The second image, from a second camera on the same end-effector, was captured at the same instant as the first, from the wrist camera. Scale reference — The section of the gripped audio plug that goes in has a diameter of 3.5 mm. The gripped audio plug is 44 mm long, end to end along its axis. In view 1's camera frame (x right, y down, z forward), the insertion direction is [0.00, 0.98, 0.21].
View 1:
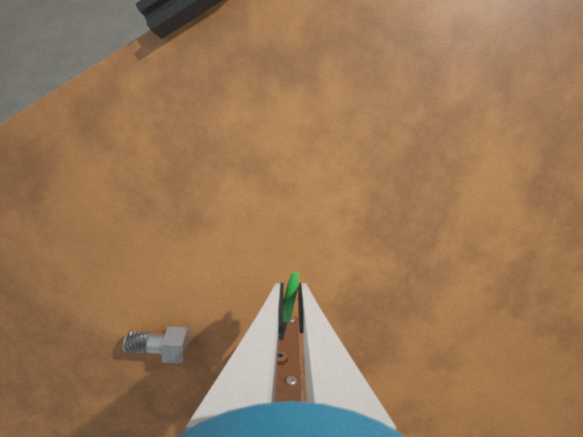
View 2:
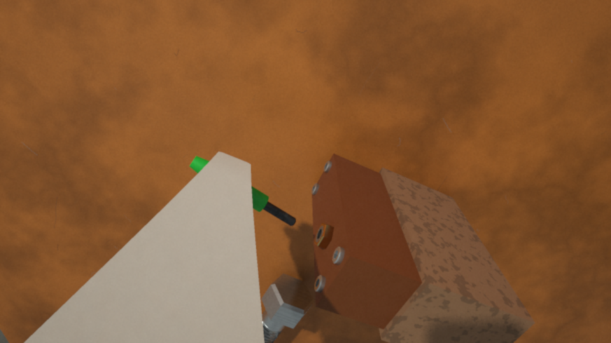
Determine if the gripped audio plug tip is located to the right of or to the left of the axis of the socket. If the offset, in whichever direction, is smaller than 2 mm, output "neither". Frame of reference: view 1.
neither

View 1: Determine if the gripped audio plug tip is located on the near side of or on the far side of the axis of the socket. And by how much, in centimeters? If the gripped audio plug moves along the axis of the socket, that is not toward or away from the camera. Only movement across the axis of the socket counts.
0.0 cm

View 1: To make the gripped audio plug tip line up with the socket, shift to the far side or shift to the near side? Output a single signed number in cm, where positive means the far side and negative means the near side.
0.0

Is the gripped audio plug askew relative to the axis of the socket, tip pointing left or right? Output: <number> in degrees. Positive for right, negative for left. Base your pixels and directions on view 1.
-11.8

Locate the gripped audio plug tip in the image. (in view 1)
x=280, y=339

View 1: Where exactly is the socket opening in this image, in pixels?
x=279, y=355

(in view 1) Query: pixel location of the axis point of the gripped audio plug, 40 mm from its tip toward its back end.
x=294, y=279

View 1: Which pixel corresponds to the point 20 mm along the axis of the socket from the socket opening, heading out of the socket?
x=279, y=326

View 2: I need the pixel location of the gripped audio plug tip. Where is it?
x=294, y=222

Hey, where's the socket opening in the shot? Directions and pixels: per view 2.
x=319, y=233

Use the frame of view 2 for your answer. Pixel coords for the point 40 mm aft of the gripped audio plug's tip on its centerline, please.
x=202, y=166

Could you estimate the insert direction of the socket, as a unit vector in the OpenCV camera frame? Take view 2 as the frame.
[0.91, 0.37, 0.20]

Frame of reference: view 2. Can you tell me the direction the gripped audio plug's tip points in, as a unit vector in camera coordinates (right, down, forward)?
[0.80, 0.53, 0.27]

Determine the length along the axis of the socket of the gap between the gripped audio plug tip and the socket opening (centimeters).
1.1 cm

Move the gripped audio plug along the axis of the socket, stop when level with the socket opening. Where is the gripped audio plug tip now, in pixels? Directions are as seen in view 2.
x=320, y=232

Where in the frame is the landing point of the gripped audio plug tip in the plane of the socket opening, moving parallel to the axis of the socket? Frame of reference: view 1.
x=280, y=355

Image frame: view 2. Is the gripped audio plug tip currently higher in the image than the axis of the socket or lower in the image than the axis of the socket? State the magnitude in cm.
Higher, 0.1 cm
